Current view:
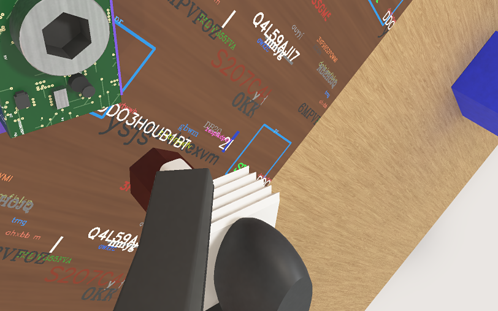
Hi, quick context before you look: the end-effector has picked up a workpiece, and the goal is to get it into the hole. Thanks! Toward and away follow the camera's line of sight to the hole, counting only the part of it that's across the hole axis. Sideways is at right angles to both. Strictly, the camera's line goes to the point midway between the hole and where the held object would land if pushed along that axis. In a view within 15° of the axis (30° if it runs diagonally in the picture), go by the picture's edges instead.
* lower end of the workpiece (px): [153, 170]
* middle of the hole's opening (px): [67, 36]
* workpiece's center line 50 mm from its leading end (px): [267, 295]
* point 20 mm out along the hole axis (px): [91, 61]
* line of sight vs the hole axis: 32 degrees
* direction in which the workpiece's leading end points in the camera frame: [-0.64, -0.48, 0.60]
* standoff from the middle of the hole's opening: 69 mm
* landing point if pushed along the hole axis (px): [58, 60]
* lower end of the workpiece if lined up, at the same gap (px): [167, 141]

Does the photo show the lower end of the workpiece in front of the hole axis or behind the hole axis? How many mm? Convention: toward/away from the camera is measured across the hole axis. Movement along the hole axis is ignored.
behind, 5 mm

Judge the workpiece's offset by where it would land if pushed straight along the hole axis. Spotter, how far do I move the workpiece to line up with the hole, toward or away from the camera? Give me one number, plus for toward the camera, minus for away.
+5 mm

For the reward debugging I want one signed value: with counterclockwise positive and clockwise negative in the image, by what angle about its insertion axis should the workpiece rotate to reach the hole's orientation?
4°

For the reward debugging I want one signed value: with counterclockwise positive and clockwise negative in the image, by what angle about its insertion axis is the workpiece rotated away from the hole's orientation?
-4°

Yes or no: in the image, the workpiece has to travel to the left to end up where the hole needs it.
No

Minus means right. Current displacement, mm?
8 mm

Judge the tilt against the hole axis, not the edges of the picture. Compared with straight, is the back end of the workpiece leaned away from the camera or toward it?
Toward the camera

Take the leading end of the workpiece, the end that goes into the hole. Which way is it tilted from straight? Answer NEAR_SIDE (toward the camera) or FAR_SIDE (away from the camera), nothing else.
FAR_SIDE
